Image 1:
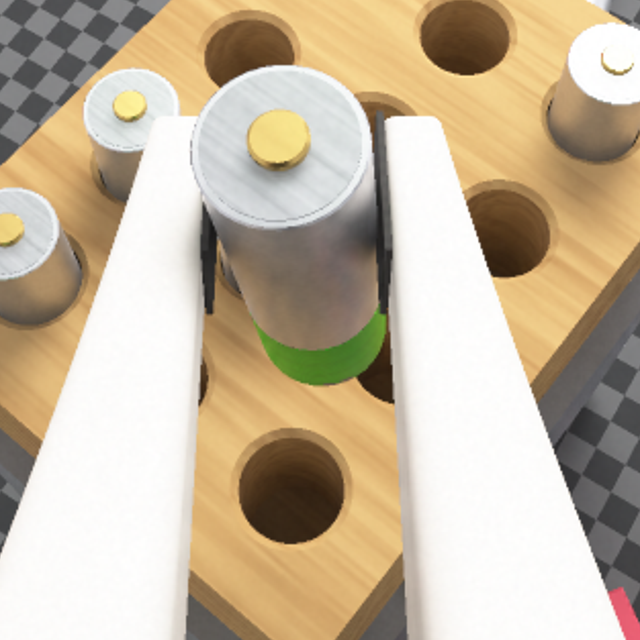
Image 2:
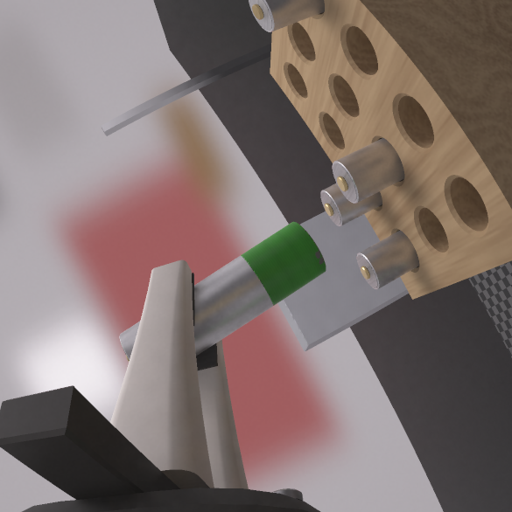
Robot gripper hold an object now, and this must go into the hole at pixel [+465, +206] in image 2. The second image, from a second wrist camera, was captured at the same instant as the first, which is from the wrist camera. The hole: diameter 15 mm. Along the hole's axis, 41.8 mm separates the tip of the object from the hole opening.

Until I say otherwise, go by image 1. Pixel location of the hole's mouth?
(291, 488)
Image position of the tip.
(322, 325)
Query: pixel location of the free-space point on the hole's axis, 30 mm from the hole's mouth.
(285, 431)
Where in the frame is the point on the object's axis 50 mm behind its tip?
(279, 143)
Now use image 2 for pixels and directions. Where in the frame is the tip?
(309, 246)
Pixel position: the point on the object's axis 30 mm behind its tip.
(205, 314)
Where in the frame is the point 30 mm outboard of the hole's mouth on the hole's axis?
(373, 257)
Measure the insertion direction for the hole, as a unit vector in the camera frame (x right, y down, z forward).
[0.88, -0.47, -0.06]
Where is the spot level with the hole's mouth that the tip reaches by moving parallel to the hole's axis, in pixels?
(442, 176)
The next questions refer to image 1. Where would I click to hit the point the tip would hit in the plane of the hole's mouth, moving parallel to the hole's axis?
(322, 424)
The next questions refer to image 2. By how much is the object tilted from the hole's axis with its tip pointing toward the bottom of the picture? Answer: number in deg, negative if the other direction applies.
-5
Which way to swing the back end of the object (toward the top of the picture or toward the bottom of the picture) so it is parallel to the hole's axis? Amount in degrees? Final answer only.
Up, 5°
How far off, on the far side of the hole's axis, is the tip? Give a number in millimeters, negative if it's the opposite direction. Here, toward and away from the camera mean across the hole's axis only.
+3.3
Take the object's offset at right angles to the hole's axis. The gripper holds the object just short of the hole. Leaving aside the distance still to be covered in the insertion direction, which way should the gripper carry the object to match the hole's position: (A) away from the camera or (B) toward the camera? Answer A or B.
B
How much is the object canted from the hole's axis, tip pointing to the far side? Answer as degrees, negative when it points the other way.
0
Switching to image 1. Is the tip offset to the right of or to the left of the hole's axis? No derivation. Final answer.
Right
